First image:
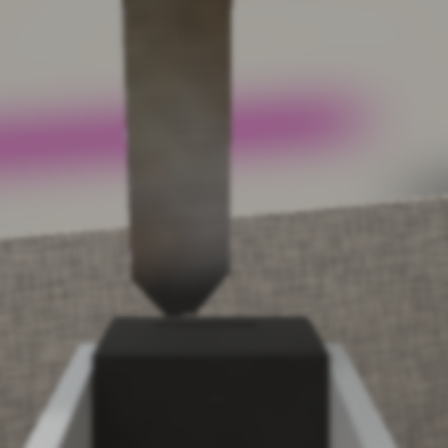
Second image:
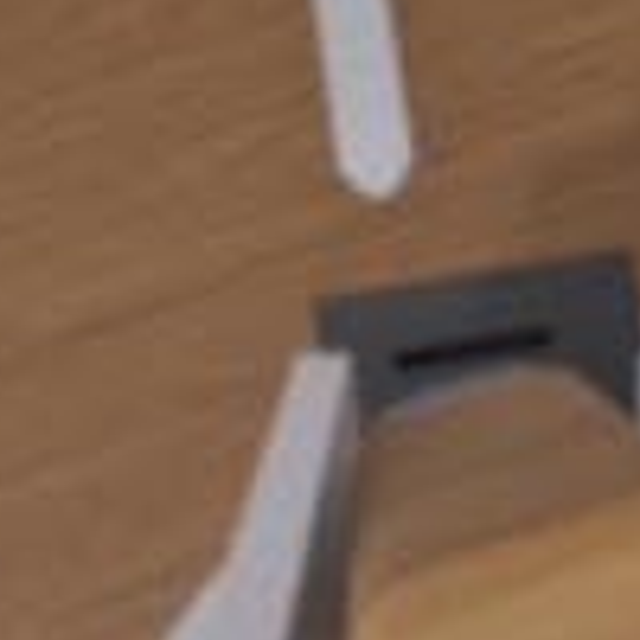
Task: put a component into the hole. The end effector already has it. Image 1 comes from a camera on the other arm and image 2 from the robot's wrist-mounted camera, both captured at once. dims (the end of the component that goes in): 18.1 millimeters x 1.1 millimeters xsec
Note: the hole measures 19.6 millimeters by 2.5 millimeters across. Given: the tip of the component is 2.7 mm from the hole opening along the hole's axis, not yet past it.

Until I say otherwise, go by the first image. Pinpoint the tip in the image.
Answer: [180, 315]

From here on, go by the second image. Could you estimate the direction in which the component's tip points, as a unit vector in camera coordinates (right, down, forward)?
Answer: [-0.07, 0.12, 0.99]

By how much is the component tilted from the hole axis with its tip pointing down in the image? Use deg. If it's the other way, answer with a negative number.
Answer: -16.7

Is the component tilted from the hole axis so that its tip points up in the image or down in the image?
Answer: up

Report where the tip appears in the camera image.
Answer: [446, 388]

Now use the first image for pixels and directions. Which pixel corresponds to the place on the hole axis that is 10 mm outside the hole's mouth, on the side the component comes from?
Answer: [203, 272]

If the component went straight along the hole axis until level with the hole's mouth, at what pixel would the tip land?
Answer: [180, 329]

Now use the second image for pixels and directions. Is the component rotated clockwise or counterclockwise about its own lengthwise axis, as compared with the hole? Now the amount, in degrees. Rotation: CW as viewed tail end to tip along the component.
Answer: counterclockwise, 9.6°

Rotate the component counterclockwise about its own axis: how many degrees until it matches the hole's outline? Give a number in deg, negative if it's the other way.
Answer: -9.6

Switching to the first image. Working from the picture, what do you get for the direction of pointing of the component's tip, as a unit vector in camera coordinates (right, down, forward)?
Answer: [0.00, 0.94, 0.33]

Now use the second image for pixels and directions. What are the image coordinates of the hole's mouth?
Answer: [474, 348]

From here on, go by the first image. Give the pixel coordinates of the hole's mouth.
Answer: [203, 324]

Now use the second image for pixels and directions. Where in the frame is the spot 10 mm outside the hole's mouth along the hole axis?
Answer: [474, 329]

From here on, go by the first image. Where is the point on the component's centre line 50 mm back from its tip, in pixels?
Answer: [177, 45]

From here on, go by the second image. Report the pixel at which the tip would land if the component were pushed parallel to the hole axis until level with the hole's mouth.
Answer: [446, 392]

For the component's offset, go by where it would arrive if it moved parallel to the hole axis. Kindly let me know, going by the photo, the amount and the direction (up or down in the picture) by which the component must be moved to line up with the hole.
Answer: Up, 5.3 mm

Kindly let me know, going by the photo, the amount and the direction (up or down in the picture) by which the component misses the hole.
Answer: Down, 5.3 mm

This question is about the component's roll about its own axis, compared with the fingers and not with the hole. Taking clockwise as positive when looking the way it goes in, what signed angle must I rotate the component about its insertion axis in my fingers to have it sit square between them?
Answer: 18.1°

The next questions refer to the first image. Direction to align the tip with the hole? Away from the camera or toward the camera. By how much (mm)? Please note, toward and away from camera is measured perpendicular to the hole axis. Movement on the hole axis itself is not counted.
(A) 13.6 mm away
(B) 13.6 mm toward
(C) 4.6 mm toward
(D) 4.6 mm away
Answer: D

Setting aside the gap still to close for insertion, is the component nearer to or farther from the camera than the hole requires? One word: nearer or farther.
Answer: nearer
